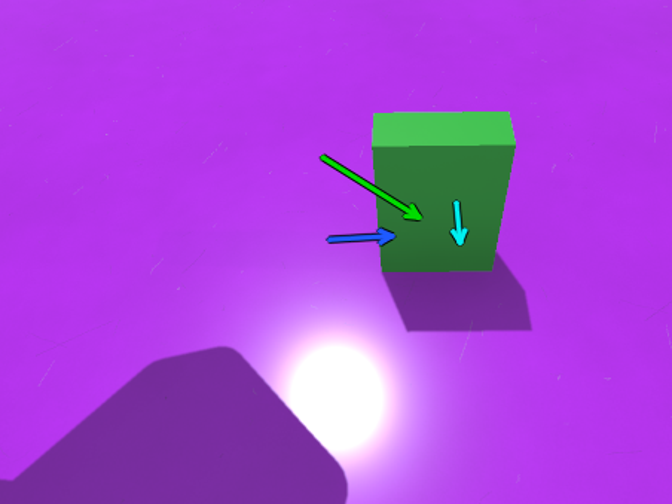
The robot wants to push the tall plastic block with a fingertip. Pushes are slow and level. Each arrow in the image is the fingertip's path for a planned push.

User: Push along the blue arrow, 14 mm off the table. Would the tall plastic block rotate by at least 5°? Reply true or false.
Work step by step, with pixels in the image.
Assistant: The push goes from [329, 239] to [392, 235].
In the image, it goes mostly right.
The center of mass is at [438, 199]. Projected to the push's height, it's at [437, 233].
The push's line passes through the center of mass.
Pushing right, through the center of mass, slides it with almost no turn.
Answer: false
